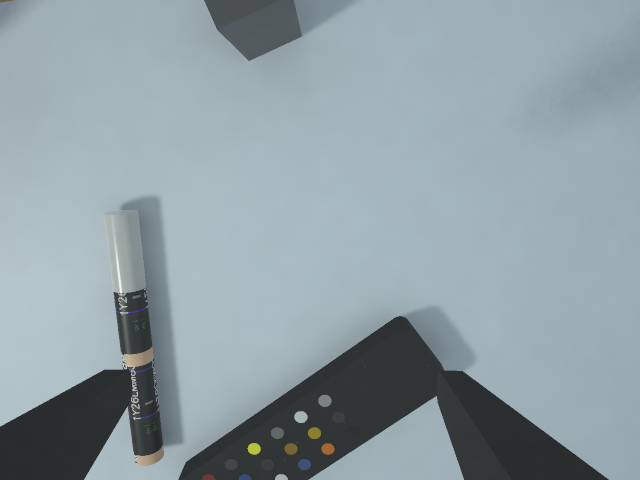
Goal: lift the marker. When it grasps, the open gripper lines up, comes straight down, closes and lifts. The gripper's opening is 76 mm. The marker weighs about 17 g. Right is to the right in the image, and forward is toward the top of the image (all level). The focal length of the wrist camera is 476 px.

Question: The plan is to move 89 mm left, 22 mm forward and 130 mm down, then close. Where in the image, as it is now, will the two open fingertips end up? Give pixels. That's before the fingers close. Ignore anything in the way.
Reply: (55, 211) and (204, 212)

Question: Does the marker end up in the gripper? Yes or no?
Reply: Yes
